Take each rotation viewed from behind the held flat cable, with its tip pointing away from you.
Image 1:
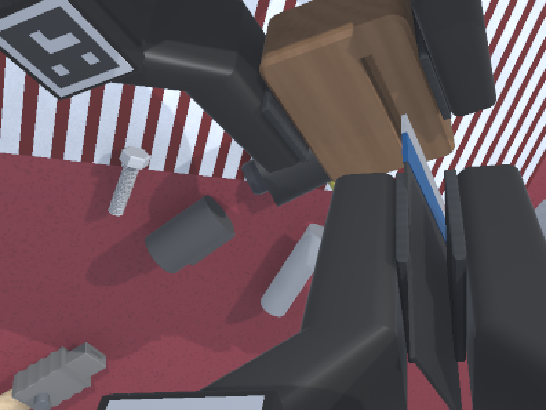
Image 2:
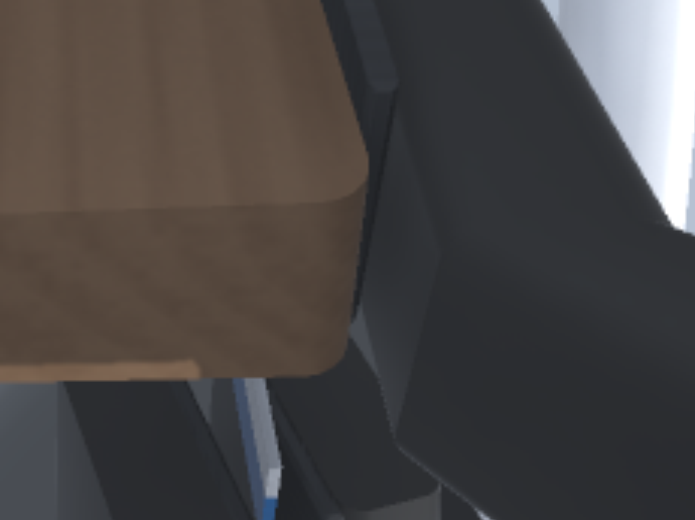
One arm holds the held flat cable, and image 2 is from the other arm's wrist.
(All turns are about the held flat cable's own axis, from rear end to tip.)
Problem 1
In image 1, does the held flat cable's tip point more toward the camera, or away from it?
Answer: away
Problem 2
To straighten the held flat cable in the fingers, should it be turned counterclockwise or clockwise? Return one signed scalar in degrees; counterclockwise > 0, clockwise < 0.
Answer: -13.8
